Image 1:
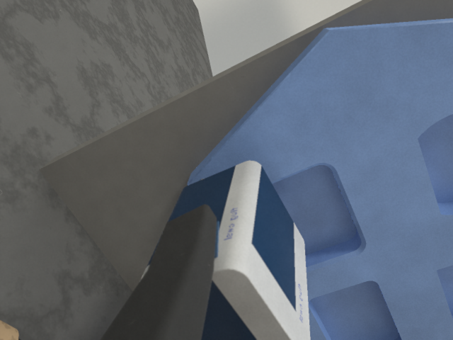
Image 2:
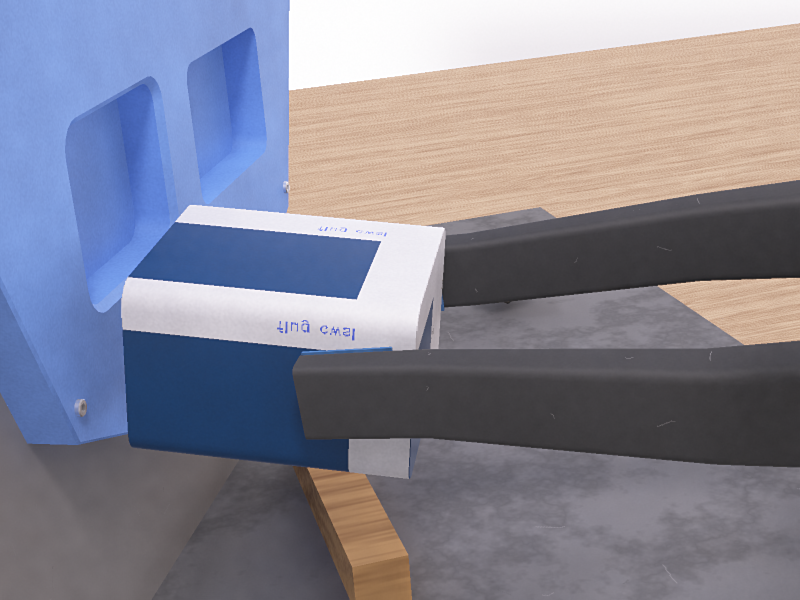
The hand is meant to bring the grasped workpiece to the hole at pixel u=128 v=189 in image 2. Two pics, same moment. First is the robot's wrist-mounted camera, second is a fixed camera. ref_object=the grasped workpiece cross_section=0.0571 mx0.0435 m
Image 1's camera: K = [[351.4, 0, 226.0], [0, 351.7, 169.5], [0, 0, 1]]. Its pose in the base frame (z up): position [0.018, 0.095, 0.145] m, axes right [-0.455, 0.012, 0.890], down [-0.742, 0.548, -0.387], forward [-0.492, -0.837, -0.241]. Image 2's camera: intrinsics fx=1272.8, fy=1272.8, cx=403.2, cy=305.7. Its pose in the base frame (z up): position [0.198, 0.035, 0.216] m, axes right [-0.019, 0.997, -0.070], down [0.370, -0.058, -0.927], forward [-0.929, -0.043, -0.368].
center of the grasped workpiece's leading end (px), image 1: (243, 219)
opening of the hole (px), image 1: (307, 223)
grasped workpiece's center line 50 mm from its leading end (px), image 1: (229, 302)
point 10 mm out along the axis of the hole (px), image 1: (310, 234)
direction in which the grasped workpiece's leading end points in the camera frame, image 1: [0.15, -0.50, 0.85]
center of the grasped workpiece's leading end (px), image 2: (163, 320)
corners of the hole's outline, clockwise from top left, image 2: (65, 132), (156, 79), (179, 235), (96, 312)
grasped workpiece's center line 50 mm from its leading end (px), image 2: (364, 341)
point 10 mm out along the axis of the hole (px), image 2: (164, 188)
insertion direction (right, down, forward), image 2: [-0.98, 0.00, 0.20]
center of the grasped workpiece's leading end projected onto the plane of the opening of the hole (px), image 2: (103, 320)
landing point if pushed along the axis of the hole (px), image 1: (244, 203)

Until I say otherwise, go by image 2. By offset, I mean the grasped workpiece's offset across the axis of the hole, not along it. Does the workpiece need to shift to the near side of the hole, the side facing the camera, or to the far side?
far

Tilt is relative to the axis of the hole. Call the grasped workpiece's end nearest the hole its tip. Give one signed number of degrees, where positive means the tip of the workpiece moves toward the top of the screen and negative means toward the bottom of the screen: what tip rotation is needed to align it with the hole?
-6

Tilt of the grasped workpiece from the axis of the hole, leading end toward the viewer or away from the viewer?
toward

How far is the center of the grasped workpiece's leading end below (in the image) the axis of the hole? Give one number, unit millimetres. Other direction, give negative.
33.0

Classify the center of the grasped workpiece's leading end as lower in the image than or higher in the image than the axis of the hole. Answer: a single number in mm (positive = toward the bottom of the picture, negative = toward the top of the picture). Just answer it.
33.0

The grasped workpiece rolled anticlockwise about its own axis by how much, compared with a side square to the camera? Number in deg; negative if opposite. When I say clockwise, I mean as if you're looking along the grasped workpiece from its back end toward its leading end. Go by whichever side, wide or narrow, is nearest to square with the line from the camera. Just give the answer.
27

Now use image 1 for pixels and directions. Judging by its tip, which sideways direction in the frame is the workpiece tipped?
Right

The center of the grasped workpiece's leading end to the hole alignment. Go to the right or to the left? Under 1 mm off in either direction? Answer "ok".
right

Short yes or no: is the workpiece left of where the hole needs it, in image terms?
Yes

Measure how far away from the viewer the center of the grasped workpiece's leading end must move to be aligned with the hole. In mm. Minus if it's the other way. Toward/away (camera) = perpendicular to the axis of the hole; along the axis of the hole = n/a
16.7

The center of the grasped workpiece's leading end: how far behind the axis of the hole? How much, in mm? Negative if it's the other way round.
-16.7
